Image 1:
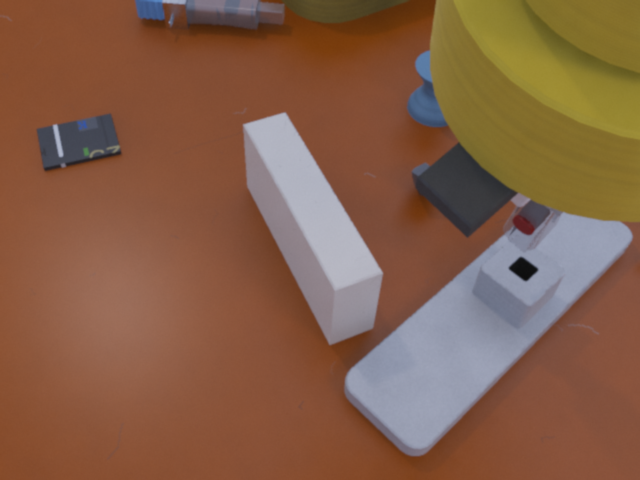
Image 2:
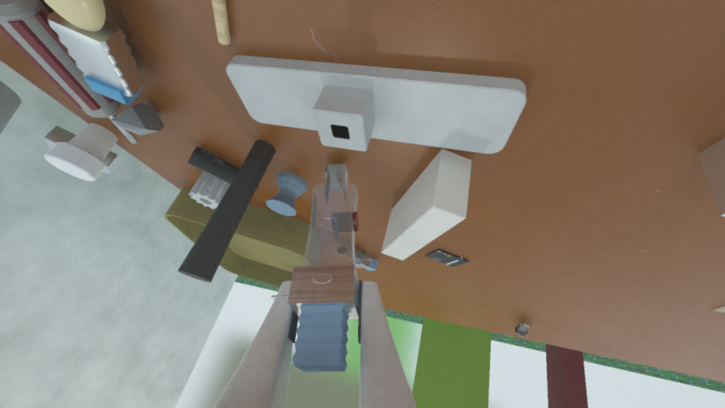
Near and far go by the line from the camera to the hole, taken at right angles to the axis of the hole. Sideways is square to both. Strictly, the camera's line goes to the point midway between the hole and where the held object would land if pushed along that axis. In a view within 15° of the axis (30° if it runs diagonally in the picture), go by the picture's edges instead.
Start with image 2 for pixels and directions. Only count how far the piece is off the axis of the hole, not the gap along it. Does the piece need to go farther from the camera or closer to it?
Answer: Closer to the camera, by 1 mm.
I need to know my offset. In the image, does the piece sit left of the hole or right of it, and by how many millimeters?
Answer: Right of it, 5 mm
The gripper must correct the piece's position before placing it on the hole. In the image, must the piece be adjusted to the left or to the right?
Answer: To the left
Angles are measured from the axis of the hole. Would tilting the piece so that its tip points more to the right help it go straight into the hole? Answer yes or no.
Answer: yes
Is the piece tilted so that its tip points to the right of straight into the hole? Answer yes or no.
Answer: no
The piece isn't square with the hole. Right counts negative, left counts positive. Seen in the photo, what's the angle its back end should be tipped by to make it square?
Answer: 10.5°
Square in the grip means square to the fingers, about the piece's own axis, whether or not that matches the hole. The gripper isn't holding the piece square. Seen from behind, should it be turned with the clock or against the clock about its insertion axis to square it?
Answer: It should be turned with the clock.
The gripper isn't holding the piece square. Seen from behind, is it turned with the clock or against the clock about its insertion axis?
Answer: It's turned against the clock.
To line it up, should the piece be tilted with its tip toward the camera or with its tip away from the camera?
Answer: Tilt it 13.2° with its tip toward the camera.
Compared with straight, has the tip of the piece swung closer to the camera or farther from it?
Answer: farther
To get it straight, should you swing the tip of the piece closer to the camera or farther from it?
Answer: closer
